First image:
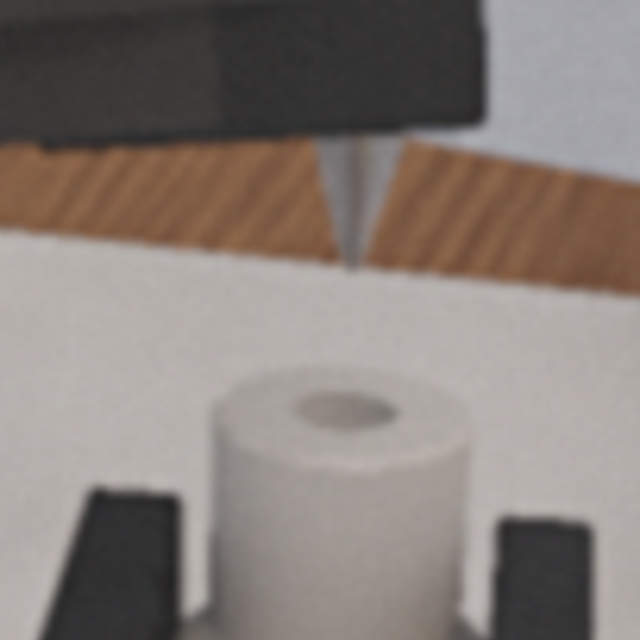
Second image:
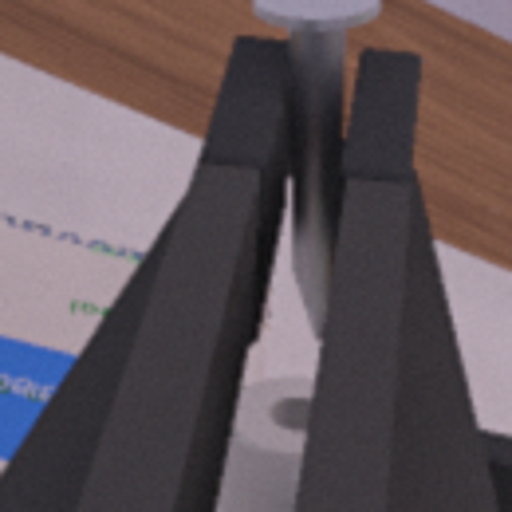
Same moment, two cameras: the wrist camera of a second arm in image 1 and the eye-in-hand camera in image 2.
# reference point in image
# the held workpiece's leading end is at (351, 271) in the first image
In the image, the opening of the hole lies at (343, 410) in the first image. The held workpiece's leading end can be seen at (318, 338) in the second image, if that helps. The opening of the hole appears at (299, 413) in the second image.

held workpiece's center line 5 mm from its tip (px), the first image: (356, 177)
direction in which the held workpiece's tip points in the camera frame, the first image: [-0.07, 0.92, 0.39]
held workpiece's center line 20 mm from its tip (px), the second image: (317, 137)
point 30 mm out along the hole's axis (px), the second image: (322, 120)
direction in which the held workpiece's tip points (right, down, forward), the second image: [-0.02, 0.91, 0.42]
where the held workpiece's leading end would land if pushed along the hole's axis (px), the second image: (312, 415)
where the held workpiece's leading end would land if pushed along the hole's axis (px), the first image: (344, 419)

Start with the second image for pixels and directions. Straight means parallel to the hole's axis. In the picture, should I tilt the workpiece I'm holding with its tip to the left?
Yes

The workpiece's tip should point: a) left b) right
a

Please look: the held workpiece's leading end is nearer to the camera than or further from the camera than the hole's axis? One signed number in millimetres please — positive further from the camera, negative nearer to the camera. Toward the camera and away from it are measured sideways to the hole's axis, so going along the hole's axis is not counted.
-0.1

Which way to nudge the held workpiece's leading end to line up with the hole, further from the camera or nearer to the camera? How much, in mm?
0.1 mm further

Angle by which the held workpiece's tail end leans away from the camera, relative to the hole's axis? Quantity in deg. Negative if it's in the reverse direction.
+1

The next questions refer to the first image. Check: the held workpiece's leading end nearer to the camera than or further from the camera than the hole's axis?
nearer

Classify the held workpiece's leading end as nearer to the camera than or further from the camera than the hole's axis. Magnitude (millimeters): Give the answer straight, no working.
1.3 mm nearer
